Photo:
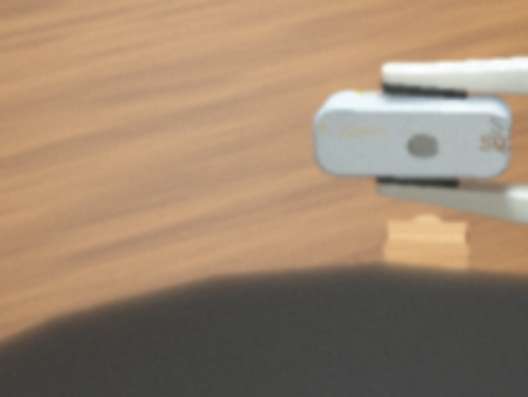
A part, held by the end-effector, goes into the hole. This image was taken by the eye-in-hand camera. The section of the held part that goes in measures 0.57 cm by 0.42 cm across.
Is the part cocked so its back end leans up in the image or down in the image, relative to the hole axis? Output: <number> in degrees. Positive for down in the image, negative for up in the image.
1

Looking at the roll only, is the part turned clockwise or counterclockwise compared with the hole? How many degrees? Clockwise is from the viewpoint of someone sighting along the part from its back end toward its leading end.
Clockwise, 2°

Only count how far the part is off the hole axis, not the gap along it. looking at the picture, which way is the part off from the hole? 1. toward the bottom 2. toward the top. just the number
1

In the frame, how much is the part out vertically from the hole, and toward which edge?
8 mm, toward the bottom edge

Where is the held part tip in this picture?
(427, 226)

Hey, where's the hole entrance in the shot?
(422, 146)

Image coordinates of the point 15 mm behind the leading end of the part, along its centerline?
(426, 253)

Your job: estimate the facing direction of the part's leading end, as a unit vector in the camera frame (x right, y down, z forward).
[-0.03, -0.38, 0.93]

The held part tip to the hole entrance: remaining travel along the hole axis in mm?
Can't tell exactly from nearly end-on: roughly 18 to 41 mm. A side view would settle it.

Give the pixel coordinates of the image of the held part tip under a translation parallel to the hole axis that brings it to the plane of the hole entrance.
(439, 183)

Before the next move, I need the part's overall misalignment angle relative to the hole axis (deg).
4°
